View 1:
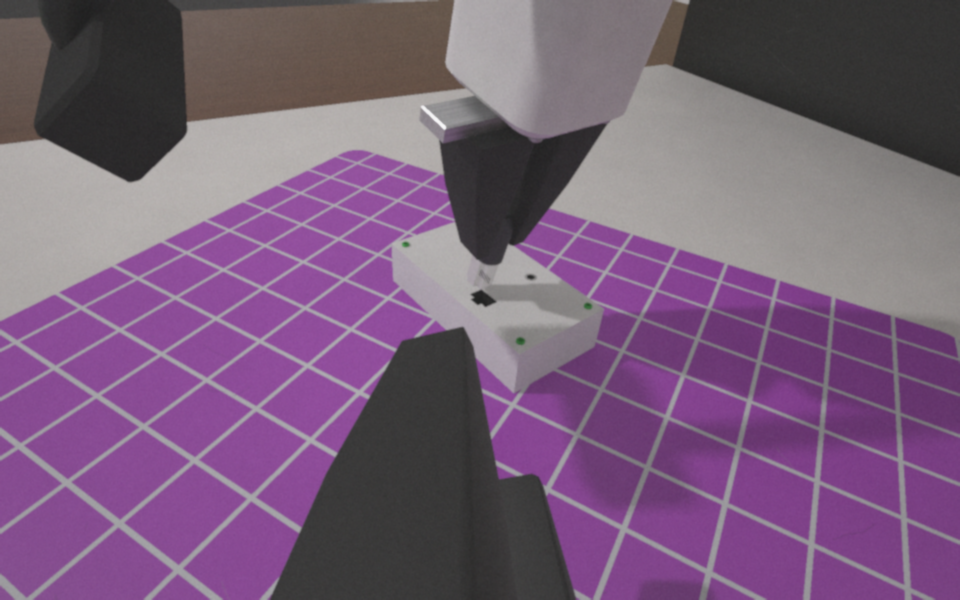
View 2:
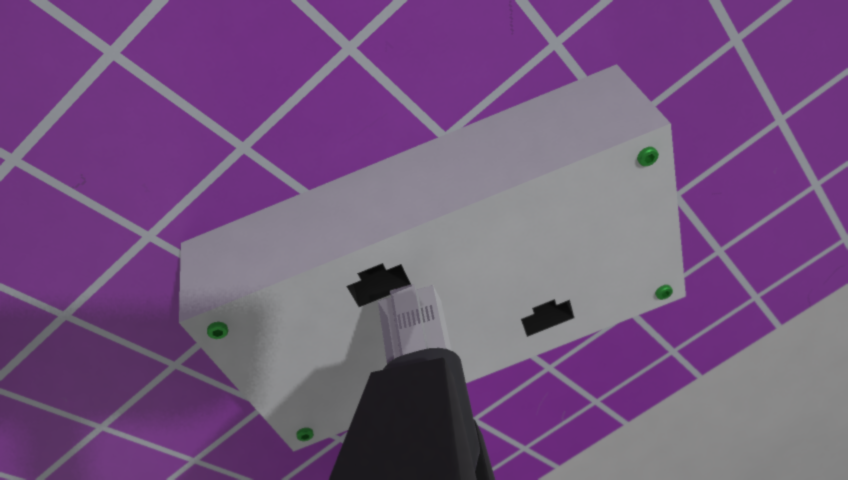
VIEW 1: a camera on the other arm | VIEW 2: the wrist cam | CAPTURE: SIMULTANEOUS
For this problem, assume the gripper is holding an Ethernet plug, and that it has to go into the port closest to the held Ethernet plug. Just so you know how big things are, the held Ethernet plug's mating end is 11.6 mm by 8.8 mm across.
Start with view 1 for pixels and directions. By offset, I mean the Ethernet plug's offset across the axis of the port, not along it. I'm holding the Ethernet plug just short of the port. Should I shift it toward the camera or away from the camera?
I should shift it toward the camera.
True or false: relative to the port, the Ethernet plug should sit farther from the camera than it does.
False
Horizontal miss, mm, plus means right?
-3 mm
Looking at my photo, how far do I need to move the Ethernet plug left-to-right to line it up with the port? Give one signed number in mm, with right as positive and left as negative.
+3 mm
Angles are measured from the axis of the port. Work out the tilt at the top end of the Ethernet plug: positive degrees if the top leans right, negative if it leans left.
+12°
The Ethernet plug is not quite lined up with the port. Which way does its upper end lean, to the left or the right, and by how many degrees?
To the right, 12°
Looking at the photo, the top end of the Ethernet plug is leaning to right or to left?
right
